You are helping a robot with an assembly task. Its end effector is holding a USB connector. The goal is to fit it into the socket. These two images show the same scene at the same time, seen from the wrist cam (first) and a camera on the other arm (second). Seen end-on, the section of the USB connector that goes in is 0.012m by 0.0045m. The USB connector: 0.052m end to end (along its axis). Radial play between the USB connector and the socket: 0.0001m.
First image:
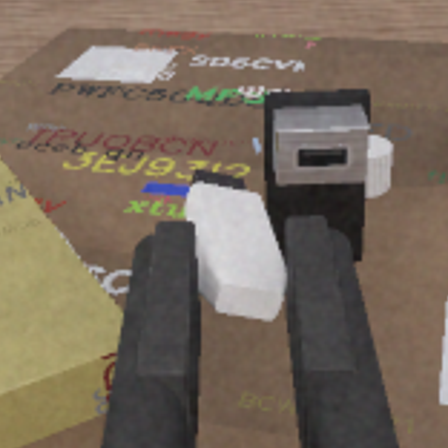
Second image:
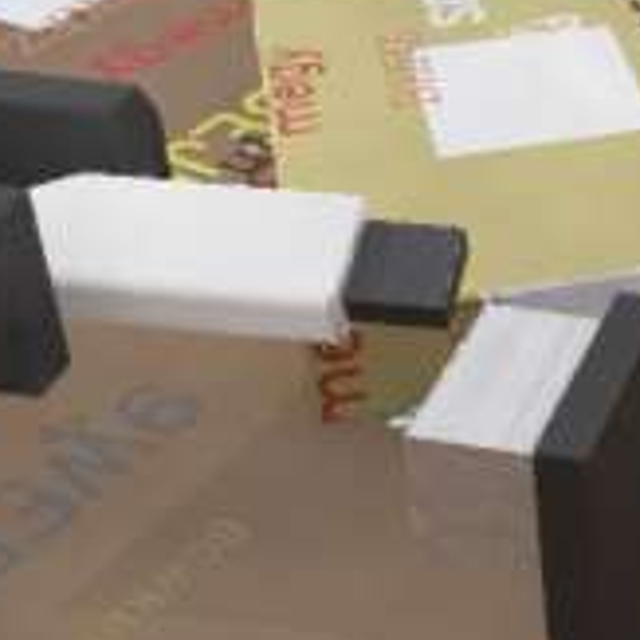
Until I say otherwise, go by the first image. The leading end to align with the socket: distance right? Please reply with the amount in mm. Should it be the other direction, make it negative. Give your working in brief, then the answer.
Leading end at [216, 180], socket at [322, 157]
Gap along the axis ≈ 9.6 mm
Pushed straight in, it lands at [217, 163]
Its miss has a component of 105.2 px left
Scale that way ≈ 4.02 px/mm
Offset = 105.2 / 4.02 = 26.2 mm
=> 26.2
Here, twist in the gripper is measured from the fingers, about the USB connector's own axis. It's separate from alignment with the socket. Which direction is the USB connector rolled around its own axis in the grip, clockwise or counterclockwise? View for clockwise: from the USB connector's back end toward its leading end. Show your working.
Across its leading end, its midline runs from [192, 176] to [240, 185]
Square in the fingers, that would run from [192, 183] to [241, 178]
So it's rolled about 18° clockwise
=> Clockwise
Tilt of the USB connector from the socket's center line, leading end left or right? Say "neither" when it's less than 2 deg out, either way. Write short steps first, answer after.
Leading end at [216, 180]
50 mm back along its center line: [246, 295]
If it were straight, that would be at [215, 303]
The difference has a component of 32.5 px right
At about 5.26 px/mm, that's 32.5 / 5.26 = 6.2 mm
Its back end leans asin(6.2 / 50) = 7° that way, so its leading end points left
=> Left
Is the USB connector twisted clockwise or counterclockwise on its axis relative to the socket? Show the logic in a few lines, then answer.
Across its leading end, its midline runs from [192, 176] to [240, 185]
Matched to the socket, that would run from [192, 183] to [241, 178]
So it's rolled about 18° clockwise
=> Clockwise
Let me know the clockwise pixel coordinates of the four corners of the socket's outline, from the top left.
[297, 149], [347, 147], [346, 165], [297, 167]
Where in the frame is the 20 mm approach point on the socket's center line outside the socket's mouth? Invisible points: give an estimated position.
[331, 196]
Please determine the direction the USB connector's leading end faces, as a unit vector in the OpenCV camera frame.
[-0.10, -0.49, 0.87]
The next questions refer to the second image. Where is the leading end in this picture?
[457, 278]
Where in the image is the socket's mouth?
[452, 425]
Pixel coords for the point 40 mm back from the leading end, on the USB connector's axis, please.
[122, 249]
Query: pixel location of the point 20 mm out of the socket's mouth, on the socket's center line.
[273, 397]
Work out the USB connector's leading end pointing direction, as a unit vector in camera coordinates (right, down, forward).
[0.99, 0.08, -0.08]
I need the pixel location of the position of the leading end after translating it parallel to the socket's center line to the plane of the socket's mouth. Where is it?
[536, 289]
